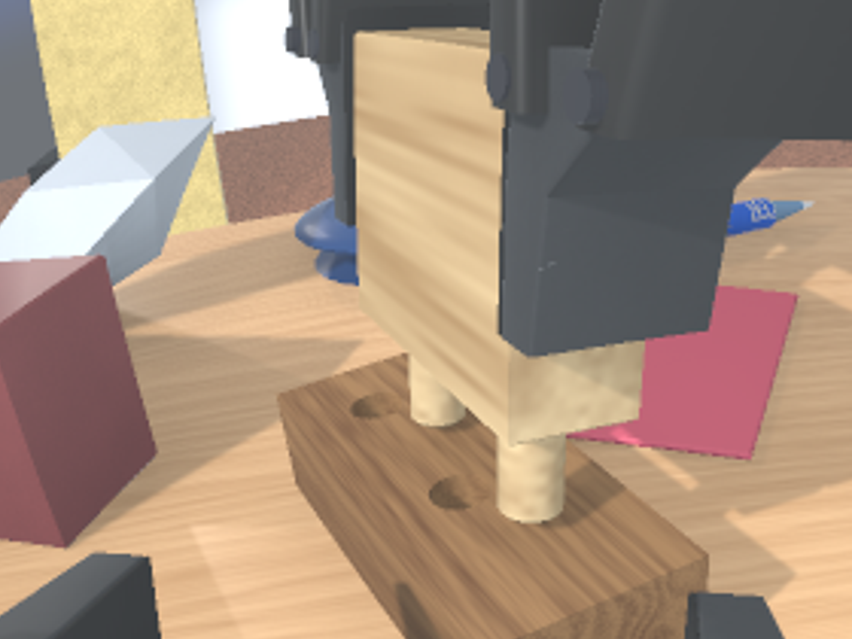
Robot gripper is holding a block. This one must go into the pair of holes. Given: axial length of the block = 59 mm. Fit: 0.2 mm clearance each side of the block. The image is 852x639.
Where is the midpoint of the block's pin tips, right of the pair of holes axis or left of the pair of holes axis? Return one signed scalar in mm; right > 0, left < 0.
+9.3
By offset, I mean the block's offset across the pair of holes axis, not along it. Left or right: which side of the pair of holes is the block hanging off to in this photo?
right
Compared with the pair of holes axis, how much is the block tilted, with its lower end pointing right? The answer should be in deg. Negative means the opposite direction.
-5
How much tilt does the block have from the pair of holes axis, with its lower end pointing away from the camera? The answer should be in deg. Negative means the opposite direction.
-4
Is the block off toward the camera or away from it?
toward
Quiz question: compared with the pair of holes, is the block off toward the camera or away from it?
Toward it
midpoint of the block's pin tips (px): (480, 459)
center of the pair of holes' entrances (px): (415, 444)
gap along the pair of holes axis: 2.4 mm
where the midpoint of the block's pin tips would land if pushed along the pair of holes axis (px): (482, 473)
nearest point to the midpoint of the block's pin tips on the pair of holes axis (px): (413, 431)
